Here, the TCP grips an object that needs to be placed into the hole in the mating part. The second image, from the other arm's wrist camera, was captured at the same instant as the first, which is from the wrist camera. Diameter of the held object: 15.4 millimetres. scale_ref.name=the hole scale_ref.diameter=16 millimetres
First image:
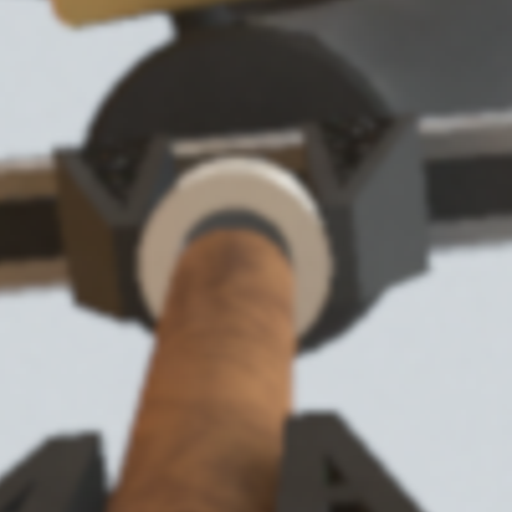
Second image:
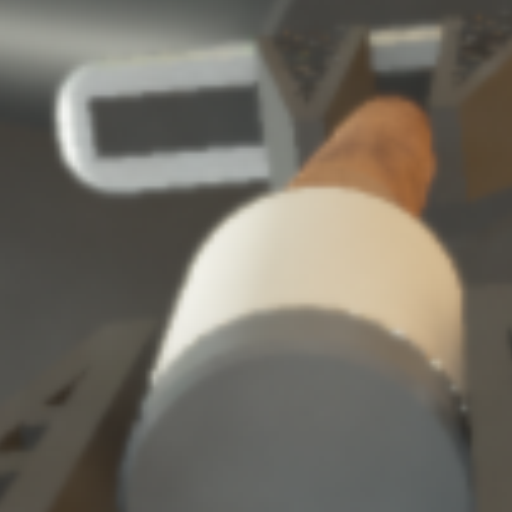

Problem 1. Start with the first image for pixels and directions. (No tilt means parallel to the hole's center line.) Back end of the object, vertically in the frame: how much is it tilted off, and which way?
8.0°, down
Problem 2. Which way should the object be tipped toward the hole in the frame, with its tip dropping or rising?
dropping
